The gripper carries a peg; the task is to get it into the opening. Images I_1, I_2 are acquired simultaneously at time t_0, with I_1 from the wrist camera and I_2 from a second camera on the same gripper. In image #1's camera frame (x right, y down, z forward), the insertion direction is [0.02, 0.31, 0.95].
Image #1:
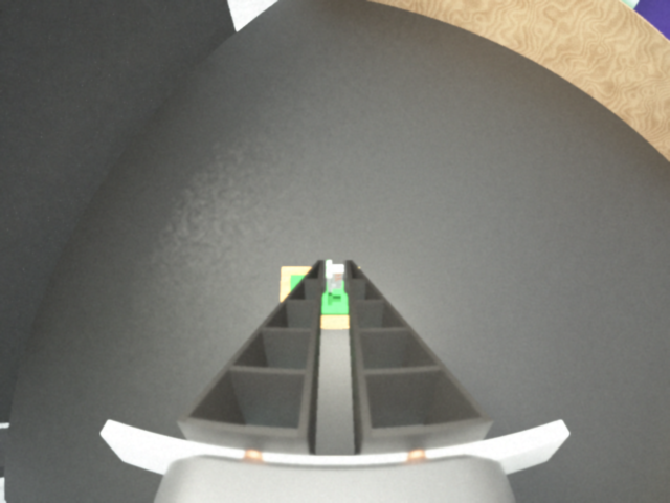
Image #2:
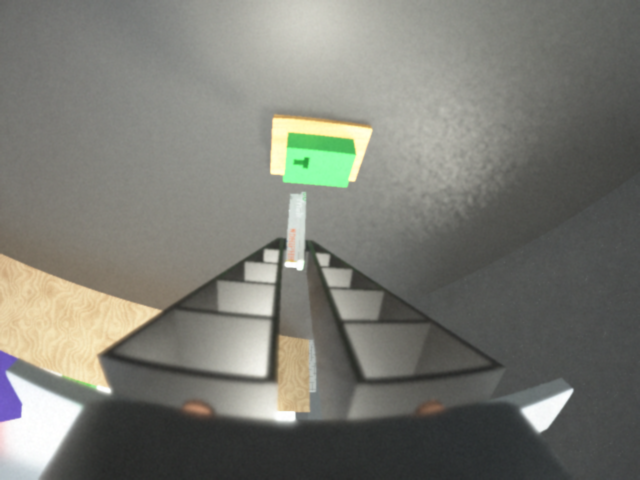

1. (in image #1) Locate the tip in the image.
[335, 286]
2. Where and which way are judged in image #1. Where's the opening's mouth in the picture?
[334, 298]
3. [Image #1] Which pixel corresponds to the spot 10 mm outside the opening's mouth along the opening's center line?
[334, 296]
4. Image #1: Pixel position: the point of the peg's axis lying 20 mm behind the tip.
[335, 279]
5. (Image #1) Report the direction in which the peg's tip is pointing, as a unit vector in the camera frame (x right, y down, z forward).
[0.00, 0.31, 0.95]
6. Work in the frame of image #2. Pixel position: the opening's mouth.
[301, 162]
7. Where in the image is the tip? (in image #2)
[297, 196]
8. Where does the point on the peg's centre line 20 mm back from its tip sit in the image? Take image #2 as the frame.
[296, 223]
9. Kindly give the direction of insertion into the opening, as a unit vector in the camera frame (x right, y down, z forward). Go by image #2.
[-0.02, -0.84, 0.54]
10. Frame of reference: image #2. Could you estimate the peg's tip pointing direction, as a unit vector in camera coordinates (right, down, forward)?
[0.00, -0.84, 0.55]
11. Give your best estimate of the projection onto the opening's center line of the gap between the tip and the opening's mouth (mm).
25
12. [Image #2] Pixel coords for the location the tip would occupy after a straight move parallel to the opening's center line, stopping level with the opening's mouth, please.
[299, 166]
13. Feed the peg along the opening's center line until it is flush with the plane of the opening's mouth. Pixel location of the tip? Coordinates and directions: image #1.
[335, 293]
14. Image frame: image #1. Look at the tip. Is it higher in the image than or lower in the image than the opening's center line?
Higher
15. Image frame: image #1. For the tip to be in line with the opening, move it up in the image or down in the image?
Down
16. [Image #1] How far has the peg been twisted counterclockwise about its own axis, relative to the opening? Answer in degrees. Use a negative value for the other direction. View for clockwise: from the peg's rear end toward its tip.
0
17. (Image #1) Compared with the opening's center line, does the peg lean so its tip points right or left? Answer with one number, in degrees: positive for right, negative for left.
-1
